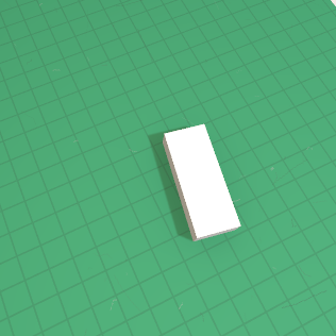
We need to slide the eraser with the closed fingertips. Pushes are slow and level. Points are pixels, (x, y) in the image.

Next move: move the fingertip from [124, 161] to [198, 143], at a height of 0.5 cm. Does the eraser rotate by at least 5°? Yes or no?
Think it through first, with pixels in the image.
In the image, it goes mostly right.
The center of mass is at [198, 181].
The push's line passes above the center of mass.
Pushing right, above the center of mass, turns it clockwise.
Answer: Yes
